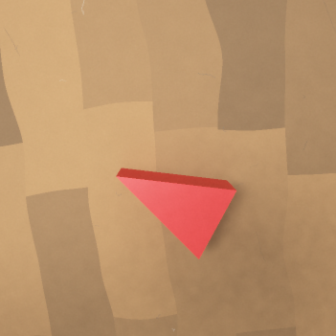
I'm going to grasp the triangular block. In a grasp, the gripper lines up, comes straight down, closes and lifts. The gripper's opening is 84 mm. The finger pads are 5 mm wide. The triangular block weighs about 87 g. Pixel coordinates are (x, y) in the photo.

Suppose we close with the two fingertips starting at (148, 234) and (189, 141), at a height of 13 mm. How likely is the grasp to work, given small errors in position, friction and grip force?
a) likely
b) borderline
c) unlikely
a
